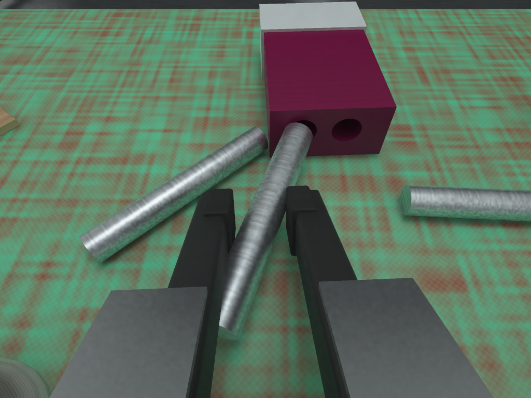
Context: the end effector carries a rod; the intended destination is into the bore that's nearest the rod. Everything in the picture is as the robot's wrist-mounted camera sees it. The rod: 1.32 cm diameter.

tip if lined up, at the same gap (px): (302, 135)
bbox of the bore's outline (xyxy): [286, 120, 316, 142]
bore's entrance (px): (301, 131)

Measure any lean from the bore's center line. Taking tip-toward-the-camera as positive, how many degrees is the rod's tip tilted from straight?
-5 degrees
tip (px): (298, 134)
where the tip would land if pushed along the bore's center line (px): (297, 130)

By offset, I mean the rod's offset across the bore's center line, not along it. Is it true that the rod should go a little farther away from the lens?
Yes

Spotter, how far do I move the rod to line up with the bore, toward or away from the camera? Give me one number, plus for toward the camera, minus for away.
-1.2 mm

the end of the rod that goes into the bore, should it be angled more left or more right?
left
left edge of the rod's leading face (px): (284, 133)
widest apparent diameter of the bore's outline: 30 px
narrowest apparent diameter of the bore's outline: 22 px
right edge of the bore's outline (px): (316, 129)
